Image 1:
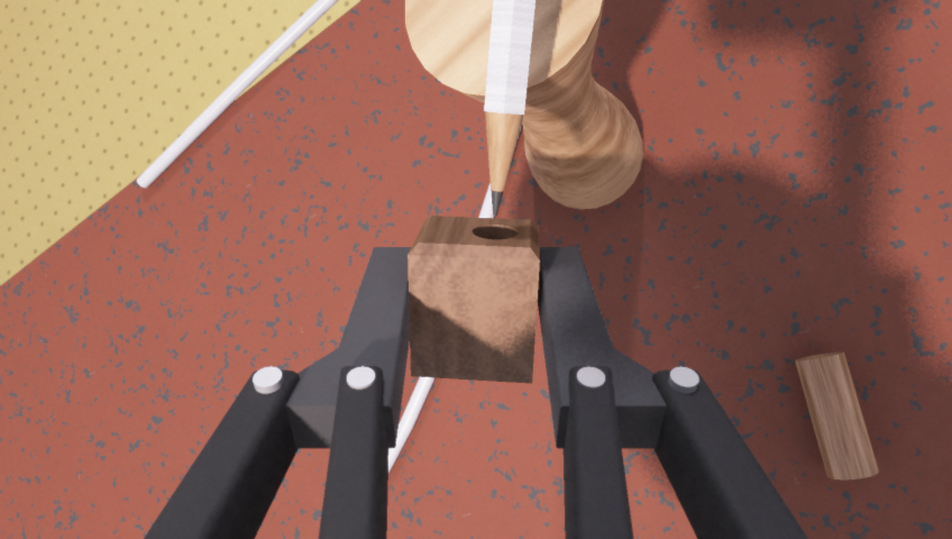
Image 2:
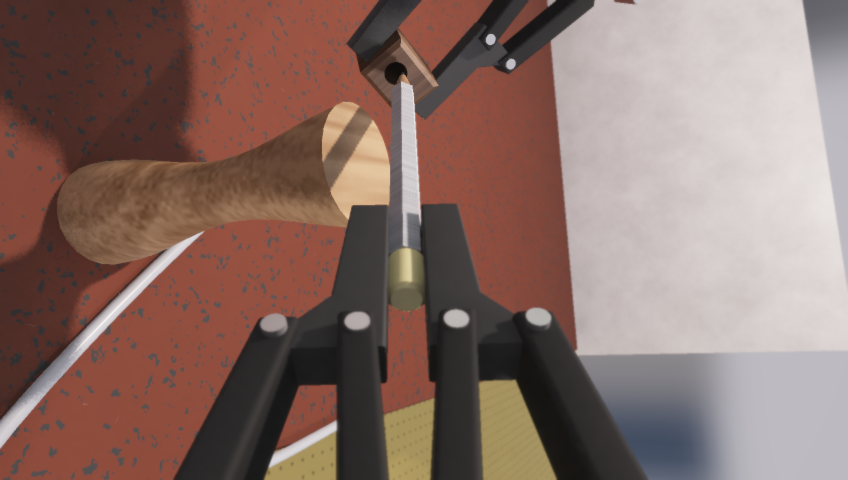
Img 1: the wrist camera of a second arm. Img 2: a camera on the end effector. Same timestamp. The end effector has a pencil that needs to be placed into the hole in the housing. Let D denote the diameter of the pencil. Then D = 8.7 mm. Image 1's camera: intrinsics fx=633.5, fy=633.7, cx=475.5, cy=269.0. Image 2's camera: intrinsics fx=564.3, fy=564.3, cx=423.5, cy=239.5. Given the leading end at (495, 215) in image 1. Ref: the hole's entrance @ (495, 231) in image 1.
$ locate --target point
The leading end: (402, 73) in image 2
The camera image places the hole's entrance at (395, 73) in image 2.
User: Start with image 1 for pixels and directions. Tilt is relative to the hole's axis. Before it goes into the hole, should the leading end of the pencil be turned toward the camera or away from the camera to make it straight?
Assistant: away
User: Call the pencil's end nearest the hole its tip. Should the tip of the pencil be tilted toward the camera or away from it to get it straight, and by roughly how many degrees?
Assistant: Away from the camera, 7°
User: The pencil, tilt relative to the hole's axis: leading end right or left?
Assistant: left
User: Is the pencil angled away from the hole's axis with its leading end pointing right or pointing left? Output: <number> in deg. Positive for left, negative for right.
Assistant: 3
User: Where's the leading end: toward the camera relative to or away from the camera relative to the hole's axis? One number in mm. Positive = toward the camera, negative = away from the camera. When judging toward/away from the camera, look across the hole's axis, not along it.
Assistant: 3
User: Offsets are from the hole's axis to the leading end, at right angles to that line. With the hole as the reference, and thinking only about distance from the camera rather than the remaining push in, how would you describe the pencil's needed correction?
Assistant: Further from the camera
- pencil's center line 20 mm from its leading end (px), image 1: (504, 112)
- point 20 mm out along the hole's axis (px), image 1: (498, 135)
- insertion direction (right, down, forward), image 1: [-0.02, 0.92, 0.38]
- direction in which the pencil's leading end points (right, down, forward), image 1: [-0.08, 0.96, 0.27]
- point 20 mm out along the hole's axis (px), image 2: (402, 91)
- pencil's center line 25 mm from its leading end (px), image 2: (403, 97)
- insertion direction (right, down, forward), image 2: [-0.17, -0.57, 0.81]
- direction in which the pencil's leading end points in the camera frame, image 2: [-0.04, -0.60, 0.80]
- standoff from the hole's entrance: 5 mm
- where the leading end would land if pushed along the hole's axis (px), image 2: (401, 69)
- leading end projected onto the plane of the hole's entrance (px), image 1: (494, 236)
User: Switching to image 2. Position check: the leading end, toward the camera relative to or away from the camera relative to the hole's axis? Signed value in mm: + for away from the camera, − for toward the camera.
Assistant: -1
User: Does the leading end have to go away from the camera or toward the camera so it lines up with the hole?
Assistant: away
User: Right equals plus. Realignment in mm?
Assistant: -3 mm
